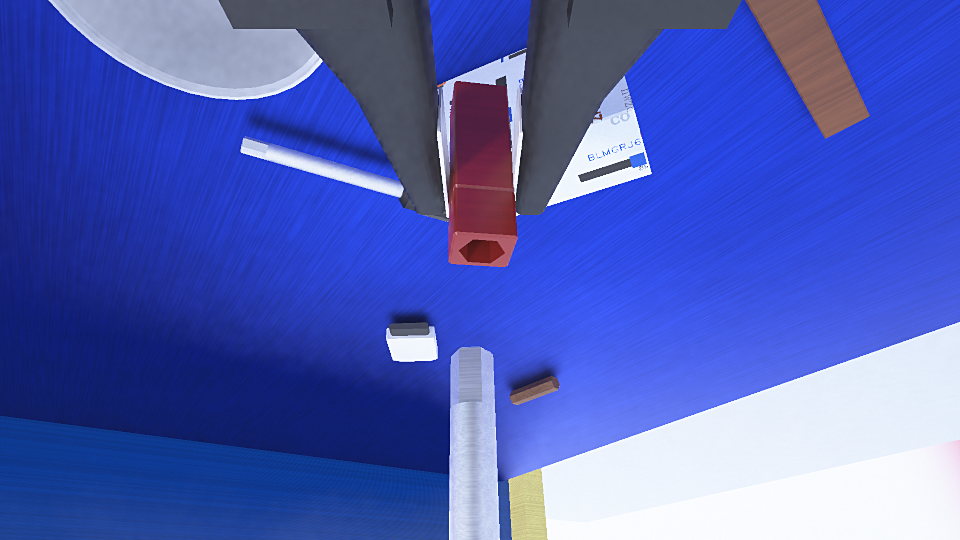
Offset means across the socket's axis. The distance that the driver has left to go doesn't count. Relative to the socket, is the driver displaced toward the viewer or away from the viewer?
Away from the viewer
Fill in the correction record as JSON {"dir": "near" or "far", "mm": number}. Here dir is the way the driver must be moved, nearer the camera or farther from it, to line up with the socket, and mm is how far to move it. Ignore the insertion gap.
{"dir": "near", "mm": 10.0}
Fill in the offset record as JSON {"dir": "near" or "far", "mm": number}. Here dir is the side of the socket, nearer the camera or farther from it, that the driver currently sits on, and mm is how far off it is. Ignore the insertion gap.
{"dir": "far", "mm": 10.0}
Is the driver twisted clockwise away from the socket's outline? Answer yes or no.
No
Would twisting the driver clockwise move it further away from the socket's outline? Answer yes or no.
No
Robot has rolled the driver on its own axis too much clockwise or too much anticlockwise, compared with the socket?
anticlockwise
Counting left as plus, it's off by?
2.2 mm
